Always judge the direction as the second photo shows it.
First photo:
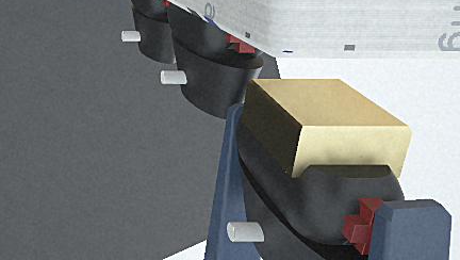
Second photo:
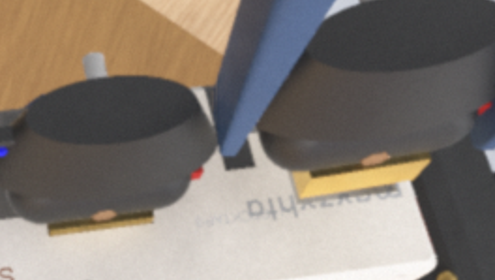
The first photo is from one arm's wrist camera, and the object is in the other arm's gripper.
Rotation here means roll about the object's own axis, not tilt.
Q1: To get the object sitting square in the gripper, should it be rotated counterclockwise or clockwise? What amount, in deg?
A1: Clockwise, 6 deg

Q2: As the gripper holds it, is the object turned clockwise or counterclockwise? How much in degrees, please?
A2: Counterclockwise, 6 deg
